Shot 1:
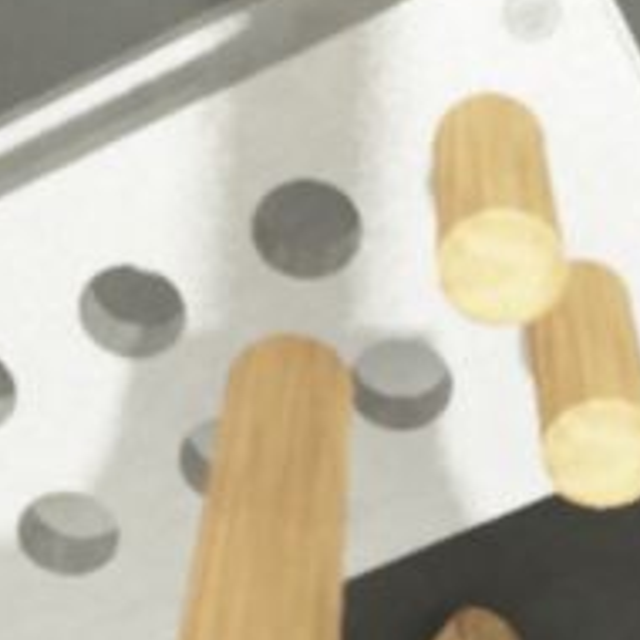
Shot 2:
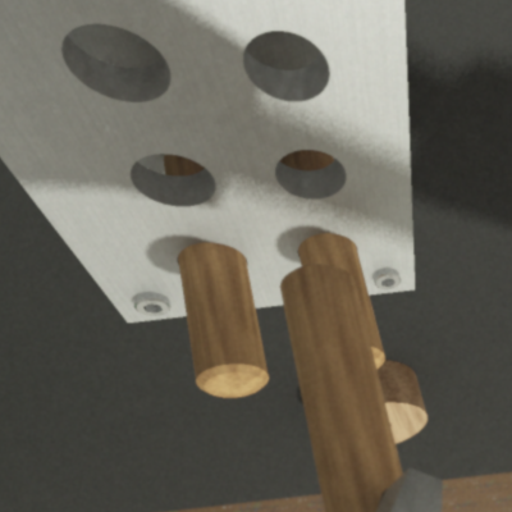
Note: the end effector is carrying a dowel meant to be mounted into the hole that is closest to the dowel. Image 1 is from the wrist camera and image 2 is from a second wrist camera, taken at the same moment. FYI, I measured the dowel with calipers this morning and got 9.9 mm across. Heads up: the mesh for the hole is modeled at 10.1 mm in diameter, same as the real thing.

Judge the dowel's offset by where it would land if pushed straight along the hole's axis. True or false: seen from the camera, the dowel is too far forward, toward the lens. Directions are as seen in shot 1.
False

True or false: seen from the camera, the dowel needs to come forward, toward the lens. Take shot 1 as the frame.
True
